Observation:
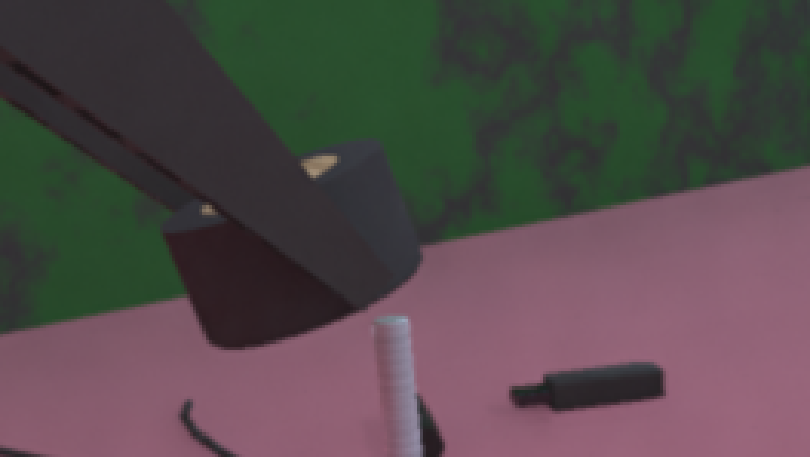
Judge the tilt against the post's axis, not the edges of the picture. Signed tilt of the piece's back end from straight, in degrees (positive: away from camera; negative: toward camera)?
-4.4°
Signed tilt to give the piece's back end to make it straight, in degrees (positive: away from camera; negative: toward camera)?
+4.4°
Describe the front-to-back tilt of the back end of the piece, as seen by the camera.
Leaning toward the camera
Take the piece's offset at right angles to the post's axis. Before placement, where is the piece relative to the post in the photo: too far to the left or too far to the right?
It's too far to the left.
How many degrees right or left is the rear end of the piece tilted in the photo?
14.7° left.
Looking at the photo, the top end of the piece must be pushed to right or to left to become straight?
right
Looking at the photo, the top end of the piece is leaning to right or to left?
left
